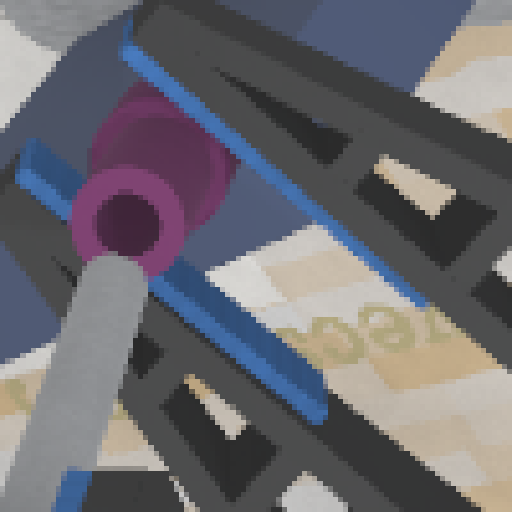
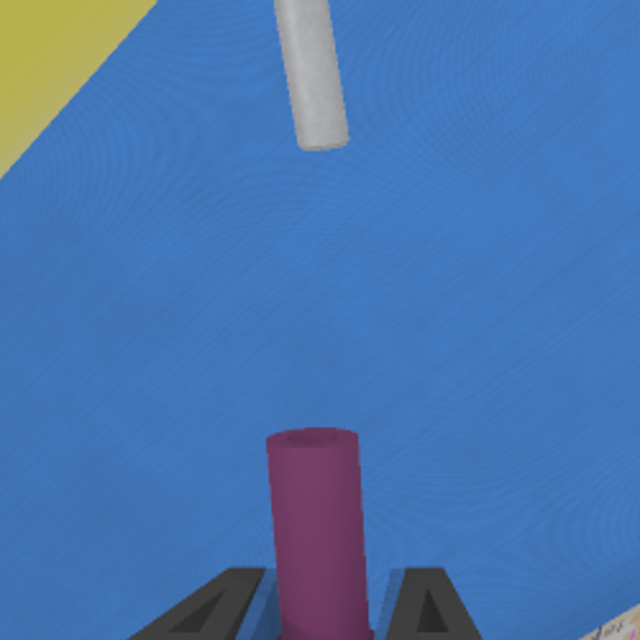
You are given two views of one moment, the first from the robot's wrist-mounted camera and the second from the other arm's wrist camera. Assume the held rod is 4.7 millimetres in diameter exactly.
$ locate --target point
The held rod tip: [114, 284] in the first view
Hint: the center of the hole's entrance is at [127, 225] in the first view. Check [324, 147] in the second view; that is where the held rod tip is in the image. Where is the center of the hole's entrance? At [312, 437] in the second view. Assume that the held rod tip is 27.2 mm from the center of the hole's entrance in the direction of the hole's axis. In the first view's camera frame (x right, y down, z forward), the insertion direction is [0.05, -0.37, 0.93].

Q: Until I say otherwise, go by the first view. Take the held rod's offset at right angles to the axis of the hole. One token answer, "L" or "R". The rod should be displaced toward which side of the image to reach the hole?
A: L
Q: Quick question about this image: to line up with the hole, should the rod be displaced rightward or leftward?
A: It should be displaced leftward.
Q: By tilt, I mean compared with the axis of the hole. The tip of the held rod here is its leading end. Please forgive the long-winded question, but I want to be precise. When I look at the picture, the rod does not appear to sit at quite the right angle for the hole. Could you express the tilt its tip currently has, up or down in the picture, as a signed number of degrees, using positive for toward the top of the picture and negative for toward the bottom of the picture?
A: +7°
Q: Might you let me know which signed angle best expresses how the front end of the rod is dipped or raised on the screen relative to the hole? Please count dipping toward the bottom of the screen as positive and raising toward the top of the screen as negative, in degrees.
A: -7°
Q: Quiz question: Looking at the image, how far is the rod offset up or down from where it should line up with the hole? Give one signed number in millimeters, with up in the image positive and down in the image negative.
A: +1.9 mm
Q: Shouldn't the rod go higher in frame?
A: No
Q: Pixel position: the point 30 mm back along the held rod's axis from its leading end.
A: [53, 467]
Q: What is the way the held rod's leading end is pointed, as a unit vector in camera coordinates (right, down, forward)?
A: [0.05, -0.49, 0.87]
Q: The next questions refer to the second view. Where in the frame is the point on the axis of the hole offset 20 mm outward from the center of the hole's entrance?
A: [297, 228]
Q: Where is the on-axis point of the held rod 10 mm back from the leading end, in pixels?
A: [305, 29]
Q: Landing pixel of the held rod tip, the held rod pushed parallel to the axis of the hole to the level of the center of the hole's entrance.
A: [342, 438]
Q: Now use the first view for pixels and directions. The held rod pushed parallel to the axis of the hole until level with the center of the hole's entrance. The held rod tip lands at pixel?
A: [159, 201]
